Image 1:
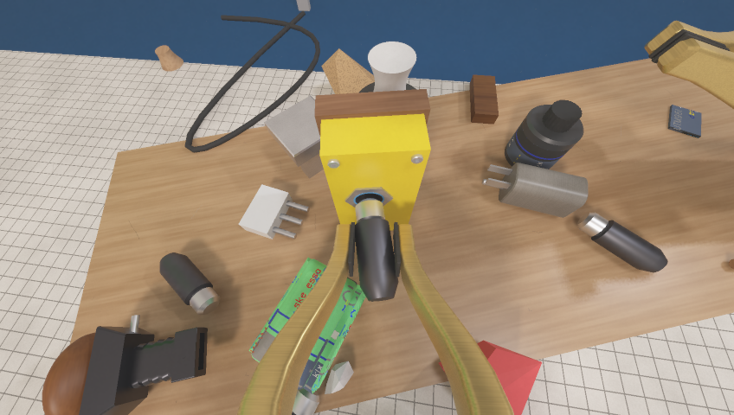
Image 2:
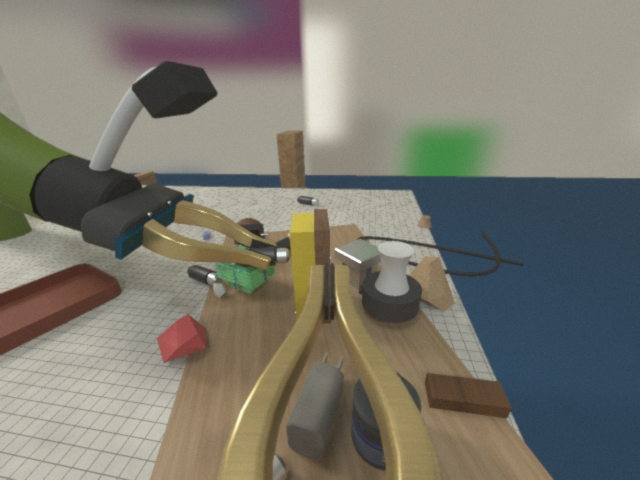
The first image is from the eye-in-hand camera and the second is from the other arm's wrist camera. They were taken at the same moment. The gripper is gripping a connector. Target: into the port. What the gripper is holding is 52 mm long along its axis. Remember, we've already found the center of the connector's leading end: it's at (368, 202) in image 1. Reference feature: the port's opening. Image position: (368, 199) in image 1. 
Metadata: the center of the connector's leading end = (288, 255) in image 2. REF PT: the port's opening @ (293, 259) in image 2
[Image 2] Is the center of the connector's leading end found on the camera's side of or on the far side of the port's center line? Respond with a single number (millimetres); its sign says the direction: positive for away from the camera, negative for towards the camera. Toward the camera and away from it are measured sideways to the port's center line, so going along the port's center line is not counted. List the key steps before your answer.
Image 2: tip at (288, 255), port at (293, 259)
Image 1: tip at (368, 202), port at (368, 199)
Let g be the gap along the axis, d the offset away from image 2's camera, and s the offset downward in image 2
s ≈ -4.7 mm
In image 2 it looks 4.7 mm out along the axis: 1.0 g - 0.09 d = 4.7
In image 1 it looks -0.3 mm across the axis (right is positive): -0.88 d + 0.47 s = -0.3
Solving: g = 4.5 mm, d = -2.2 mm
So: -2.2
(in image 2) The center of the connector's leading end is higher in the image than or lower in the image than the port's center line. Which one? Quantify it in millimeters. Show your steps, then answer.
Tip at (288, 255), port at (293, 259)
Gap along the axis ≈ 4.5 mm
Pushed straight in, it lands at (293, 255)
Its miss has a component of 4.6 px up in the image
Scale that way ≈ 0.97 px/mm
Offset = 4.6 / 0.97 = 4.7 mm
So: 4.7 mm higher
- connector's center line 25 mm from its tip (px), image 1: (374, 244)
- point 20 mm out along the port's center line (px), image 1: (370, 231)
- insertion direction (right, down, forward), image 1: [-0.05, -0.90, 0.44]
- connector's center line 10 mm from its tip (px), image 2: (279, 255)
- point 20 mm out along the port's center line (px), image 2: (274, 260)
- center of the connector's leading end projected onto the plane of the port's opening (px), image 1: (368, 195)
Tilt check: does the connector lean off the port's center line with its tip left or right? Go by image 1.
left
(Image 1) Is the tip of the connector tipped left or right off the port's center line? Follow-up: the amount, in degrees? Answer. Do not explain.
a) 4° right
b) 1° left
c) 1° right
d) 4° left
d
